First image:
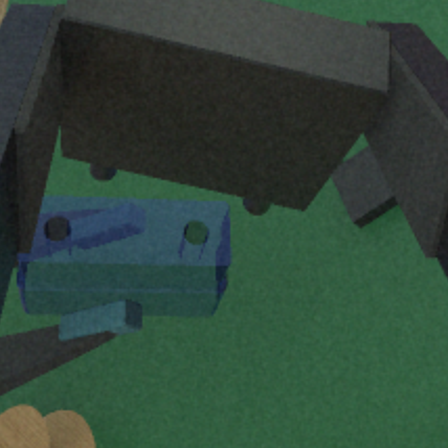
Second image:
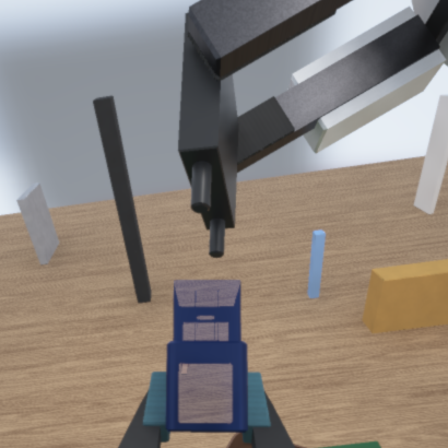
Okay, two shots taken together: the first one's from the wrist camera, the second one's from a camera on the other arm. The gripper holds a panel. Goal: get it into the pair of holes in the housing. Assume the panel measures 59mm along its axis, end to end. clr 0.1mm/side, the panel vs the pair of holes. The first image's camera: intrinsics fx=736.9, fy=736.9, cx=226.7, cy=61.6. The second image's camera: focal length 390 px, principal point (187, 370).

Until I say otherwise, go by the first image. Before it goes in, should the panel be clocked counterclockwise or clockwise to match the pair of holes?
counterclockwise
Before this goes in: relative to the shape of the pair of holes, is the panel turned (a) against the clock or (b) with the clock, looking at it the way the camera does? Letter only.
b
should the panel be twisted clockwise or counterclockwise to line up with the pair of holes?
counterclockwise
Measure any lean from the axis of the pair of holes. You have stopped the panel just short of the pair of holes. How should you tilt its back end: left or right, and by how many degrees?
Left, 2.2°
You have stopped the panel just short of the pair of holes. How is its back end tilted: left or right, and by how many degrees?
Right, 2.2°
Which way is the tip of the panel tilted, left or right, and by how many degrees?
Left, 2.2 degrees
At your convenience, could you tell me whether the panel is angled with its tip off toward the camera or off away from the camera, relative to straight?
Away
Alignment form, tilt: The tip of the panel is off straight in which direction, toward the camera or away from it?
The tip is off straight by 2.0° away from the camera.
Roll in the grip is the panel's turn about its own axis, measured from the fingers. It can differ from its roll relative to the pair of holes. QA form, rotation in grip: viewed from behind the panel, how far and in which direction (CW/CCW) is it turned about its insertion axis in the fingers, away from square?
10.6° CW
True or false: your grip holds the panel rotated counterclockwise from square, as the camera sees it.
False
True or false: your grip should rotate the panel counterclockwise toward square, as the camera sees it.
True
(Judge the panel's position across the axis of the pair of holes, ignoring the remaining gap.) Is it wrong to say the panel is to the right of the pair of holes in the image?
No
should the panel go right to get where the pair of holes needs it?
no
